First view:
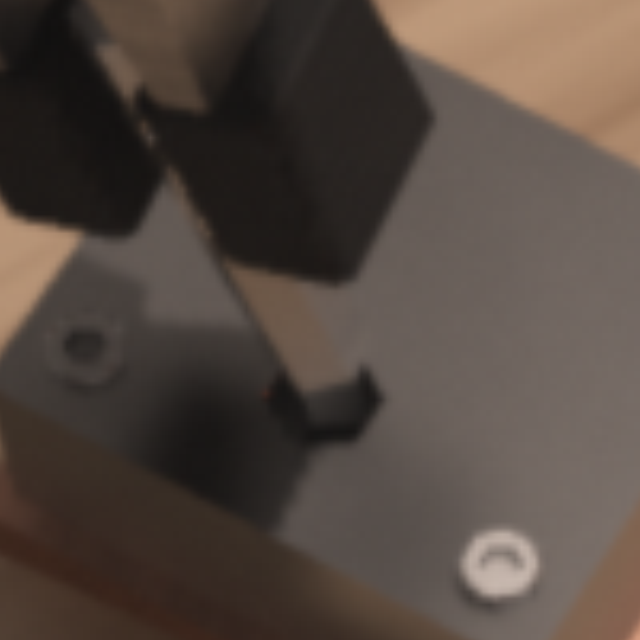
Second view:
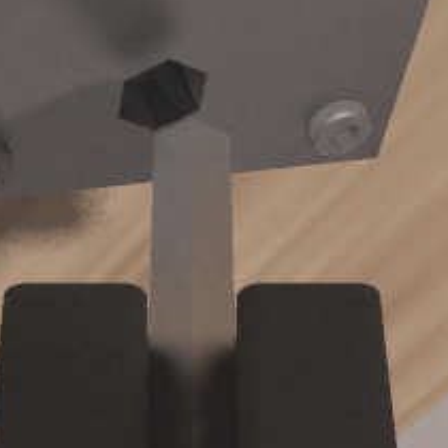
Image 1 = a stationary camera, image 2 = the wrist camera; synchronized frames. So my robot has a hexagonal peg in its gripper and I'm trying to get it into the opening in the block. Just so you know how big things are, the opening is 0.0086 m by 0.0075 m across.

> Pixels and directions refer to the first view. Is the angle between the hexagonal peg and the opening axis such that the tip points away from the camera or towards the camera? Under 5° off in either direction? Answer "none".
Towards

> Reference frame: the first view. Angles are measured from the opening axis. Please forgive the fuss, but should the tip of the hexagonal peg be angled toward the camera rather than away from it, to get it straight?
No

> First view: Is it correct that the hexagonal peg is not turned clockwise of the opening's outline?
Yes

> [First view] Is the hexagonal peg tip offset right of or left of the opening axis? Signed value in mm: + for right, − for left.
+0.7

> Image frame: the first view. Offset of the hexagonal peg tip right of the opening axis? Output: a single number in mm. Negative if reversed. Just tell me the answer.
+0.7

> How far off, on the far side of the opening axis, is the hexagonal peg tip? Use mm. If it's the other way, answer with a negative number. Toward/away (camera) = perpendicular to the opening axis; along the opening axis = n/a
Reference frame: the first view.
+0.1

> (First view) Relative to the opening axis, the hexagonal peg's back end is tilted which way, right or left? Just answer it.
Left
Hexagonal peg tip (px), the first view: [325, 351]
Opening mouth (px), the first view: [324, 397]
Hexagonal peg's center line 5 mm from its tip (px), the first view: [301, 312]
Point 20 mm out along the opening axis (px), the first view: [299, 274]
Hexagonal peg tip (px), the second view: [192, 149]
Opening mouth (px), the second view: [162, 96]
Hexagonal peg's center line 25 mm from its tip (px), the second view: [192, 383]
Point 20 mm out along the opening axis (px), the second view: [230, 266]
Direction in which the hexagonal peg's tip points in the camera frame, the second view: [0.00, -0.69, 0.72]
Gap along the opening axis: 7.2 mm
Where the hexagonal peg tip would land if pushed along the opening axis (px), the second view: [168, 91]
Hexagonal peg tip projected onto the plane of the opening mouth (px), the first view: [333, 395]

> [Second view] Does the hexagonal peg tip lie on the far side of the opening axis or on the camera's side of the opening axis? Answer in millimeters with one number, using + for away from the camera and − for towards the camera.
-0.3
